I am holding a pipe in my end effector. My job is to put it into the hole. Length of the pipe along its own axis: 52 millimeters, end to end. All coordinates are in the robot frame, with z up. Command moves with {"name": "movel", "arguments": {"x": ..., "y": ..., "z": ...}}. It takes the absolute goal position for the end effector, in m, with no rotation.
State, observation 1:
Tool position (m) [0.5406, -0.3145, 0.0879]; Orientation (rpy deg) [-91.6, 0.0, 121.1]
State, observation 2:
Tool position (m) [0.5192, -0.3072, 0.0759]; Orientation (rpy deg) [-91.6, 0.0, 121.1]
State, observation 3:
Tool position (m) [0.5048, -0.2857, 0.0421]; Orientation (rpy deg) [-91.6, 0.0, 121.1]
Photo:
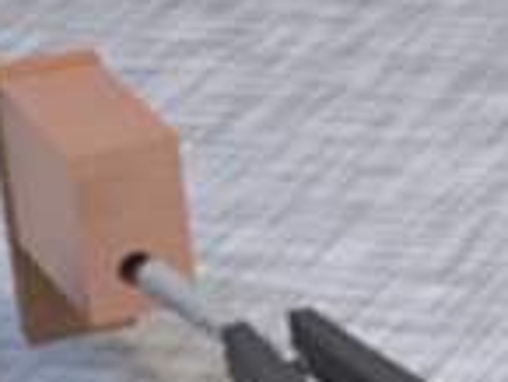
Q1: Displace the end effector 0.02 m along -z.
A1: {"name": "movel", "arguments": {"x": 0.5048, "y": -0.2857, "z": 0.0221}}
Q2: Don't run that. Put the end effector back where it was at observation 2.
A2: {"name": "movel", "arguments": {"x": 0.5192, "y": -0.3072, "z": 0.0759}}
